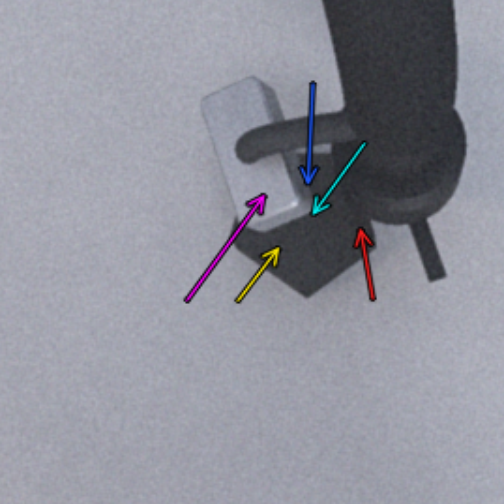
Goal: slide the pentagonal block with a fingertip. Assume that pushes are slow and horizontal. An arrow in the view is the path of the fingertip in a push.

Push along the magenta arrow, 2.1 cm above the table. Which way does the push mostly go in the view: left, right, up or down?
up

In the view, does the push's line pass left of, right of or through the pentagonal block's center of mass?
Left of it

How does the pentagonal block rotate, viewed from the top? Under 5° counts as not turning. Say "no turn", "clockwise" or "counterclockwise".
clockwise
